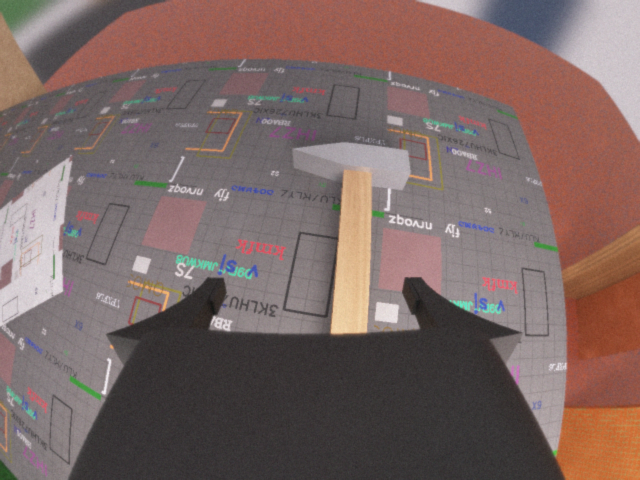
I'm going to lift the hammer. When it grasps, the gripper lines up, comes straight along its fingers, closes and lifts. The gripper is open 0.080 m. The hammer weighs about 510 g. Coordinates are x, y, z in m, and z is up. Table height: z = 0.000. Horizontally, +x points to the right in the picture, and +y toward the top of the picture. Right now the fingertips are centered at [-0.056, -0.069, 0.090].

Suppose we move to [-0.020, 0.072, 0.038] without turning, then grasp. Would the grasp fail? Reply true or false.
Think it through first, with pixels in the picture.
Open fingertips: [310, 138] and [402, 141]
Their height above the table: 0.038 m
Way in: clear.
Between the pads: nothing. They close 0.011 m to the side of it.
Answer: true

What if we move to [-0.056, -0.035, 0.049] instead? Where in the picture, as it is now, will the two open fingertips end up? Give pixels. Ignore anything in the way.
[250, 250] and [378, 250]

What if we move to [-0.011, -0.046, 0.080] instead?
[325, 248] and [468, 247]

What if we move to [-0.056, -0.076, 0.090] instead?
[224, 300] and [404, 299]

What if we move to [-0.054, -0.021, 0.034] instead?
[260, 239] and [375, 239]

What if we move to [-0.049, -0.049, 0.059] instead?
[257, 266] and [395, 265]

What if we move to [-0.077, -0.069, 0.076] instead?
[196, 290] and [353, 292]

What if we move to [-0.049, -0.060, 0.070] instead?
[251, 278] and [402, 277]
